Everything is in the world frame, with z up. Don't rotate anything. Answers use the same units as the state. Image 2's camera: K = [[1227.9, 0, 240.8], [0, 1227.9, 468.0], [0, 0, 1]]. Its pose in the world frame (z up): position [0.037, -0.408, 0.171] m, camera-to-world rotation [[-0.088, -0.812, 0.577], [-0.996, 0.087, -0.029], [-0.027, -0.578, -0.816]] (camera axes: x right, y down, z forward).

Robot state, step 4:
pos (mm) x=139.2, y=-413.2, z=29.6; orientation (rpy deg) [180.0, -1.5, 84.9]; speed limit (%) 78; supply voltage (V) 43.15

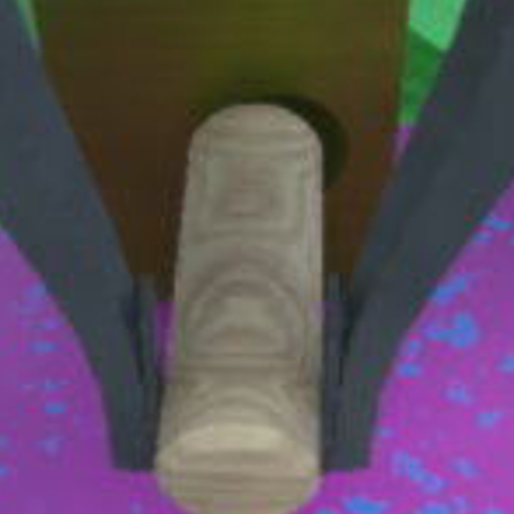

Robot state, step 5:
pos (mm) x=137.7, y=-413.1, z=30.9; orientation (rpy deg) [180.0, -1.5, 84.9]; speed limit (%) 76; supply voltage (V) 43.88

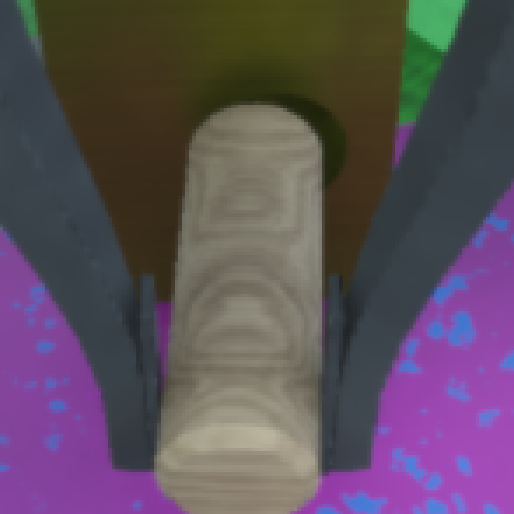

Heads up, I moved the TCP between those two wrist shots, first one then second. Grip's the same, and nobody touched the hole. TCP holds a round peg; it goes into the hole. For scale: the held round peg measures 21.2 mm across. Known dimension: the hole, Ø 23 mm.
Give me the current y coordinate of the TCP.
-413.1

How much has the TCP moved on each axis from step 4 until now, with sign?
x=-1.5, y=0.1, z=1.3

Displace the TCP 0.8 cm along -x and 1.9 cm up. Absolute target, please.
x=129.7, y=-413.1, z=49.9
